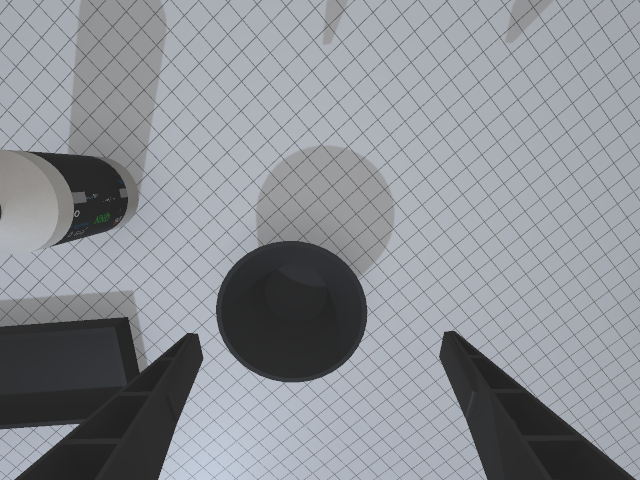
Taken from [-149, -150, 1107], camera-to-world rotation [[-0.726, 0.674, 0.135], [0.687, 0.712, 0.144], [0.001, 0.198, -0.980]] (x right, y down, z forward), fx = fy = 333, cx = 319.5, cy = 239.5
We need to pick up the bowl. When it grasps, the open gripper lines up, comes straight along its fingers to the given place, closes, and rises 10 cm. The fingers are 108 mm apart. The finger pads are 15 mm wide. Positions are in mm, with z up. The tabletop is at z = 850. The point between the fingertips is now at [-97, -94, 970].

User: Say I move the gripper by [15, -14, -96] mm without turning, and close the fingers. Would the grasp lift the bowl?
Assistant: Yes

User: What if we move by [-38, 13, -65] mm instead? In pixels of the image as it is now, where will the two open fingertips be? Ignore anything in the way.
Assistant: [293, 269] and [464, 267]

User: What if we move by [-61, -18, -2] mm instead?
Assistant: [270, 224] and [525, 222]

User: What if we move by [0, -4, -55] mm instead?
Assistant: [227, 295] and [404, 293]

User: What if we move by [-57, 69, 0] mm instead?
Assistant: [397, 367] and [634, 365]
